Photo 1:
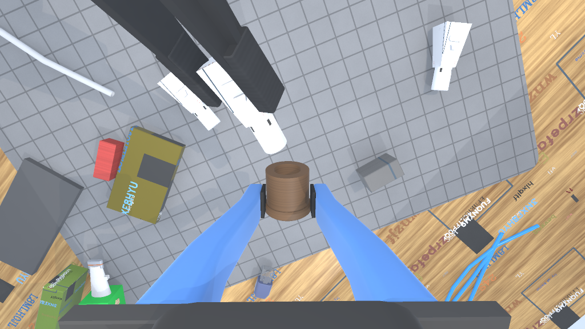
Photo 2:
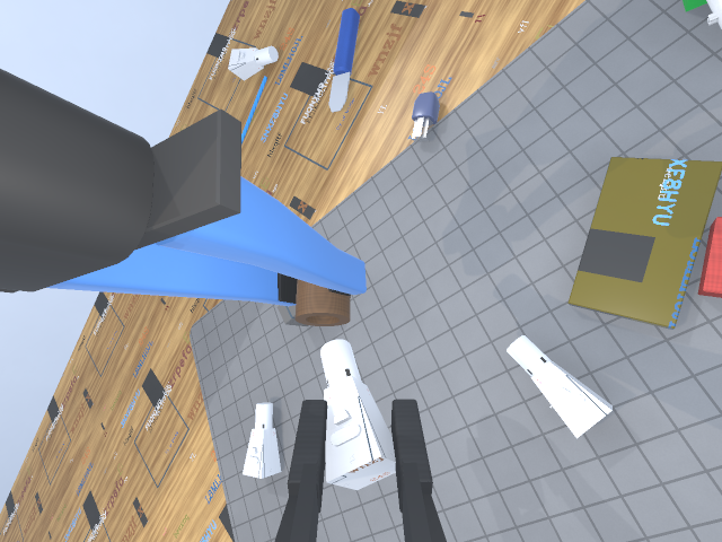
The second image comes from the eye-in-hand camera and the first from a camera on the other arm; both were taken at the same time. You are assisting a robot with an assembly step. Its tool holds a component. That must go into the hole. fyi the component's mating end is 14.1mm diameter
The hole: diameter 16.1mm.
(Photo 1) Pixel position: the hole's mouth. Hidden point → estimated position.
[287, 169]
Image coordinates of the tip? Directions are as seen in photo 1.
[276, 146]
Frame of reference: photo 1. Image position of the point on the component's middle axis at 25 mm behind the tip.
[254, 109]
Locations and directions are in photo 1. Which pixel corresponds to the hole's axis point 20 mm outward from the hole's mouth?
[286, 136]
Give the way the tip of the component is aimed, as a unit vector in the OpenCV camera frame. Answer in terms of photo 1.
[0.42, 0.74, 0.52]
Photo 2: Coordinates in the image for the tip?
[335, 348]
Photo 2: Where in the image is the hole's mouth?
[322, 320]
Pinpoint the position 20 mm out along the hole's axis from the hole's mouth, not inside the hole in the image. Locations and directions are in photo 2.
[321, 363]
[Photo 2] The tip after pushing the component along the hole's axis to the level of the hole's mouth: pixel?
[335, 318]
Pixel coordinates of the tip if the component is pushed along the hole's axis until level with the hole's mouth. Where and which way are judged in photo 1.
[276, 168]
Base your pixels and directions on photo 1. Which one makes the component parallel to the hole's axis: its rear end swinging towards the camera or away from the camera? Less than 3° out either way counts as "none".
away
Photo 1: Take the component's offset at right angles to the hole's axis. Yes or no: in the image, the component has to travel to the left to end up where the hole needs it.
No
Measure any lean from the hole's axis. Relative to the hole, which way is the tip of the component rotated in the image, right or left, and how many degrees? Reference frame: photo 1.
Right, 25 degrees
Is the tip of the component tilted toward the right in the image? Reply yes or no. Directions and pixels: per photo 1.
yes
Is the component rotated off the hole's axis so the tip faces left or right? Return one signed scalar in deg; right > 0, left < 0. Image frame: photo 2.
-13
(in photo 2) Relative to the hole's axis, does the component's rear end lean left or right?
right
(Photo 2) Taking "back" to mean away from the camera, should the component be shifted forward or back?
back
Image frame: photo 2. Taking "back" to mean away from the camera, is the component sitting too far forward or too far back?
too far forward
